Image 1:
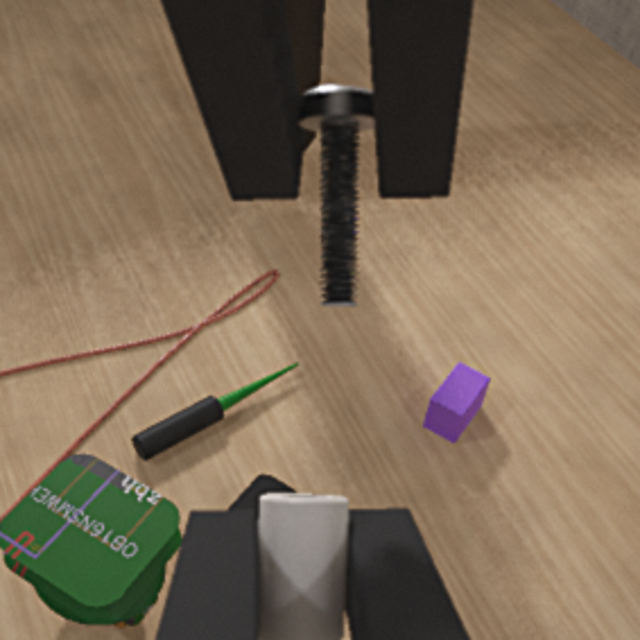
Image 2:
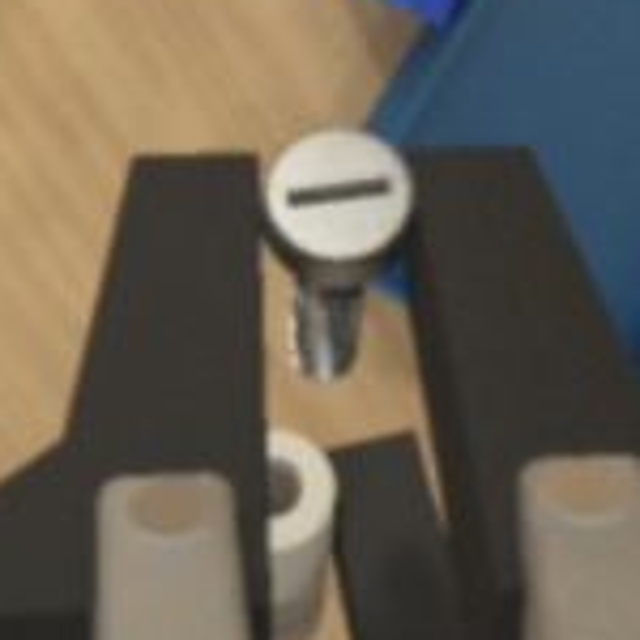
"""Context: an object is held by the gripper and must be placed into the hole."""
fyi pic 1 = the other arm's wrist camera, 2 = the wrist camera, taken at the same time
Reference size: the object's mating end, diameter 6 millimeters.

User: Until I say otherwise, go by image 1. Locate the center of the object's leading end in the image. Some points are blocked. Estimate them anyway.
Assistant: x=338, y=306
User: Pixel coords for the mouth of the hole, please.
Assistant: x=304, y=496
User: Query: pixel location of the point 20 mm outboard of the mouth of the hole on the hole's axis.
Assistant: x=308, y=356
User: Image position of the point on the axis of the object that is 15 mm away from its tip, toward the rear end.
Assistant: x=339, y=201
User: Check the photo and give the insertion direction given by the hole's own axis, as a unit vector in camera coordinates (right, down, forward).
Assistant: [-0.03, 0.99, -0.10]
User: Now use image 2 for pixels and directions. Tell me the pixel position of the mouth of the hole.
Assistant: x=271, y=486
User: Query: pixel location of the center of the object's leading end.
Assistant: x=324, y=351
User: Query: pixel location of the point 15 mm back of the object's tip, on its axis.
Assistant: x=331, y=278
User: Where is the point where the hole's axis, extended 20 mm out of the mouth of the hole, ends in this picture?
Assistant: x=274, y=384
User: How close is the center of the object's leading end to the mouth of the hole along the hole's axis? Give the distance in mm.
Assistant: 27.2 mm
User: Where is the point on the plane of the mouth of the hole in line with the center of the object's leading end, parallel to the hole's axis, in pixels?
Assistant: x=315, y=494
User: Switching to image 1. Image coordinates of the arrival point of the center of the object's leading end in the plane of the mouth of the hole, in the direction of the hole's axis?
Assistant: x=333, y=498
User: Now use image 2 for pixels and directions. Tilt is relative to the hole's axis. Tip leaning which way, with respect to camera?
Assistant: Away from the camera.
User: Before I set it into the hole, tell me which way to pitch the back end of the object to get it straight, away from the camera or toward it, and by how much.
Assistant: Away from the camera by 8°
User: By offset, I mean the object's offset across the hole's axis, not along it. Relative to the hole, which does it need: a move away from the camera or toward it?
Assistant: away
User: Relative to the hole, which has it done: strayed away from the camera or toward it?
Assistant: toward
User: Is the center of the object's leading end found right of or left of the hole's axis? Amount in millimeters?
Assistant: right, 4.3 mm
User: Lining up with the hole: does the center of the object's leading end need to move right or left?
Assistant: left
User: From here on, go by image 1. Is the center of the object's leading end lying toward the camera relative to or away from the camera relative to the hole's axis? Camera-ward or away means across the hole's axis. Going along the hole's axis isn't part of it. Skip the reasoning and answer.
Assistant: toward
